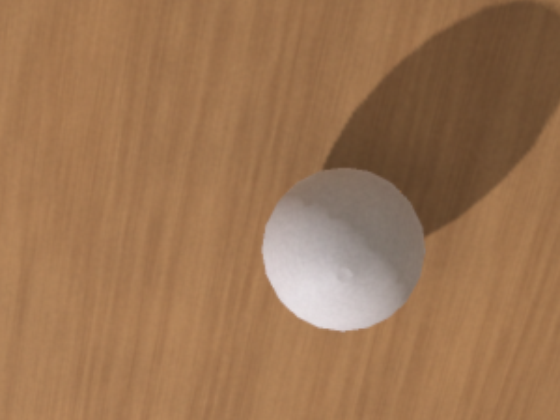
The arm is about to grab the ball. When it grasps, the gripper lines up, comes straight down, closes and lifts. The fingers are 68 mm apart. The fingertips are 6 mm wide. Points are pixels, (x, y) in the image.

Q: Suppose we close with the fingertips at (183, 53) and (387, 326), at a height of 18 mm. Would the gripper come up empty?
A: No
